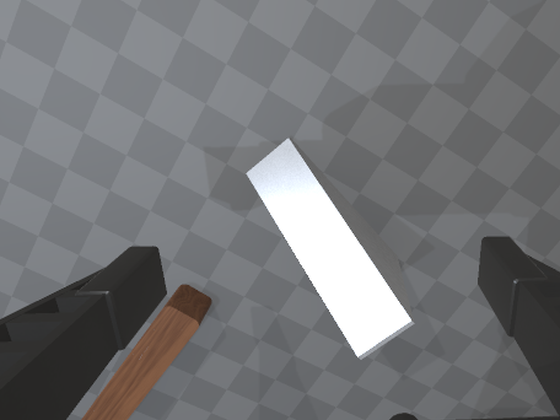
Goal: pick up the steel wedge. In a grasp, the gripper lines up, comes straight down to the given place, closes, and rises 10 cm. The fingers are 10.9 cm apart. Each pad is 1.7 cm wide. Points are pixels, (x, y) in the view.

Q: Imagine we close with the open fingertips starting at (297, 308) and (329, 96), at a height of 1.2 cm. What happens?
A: It slips out of the fingers as they lift.
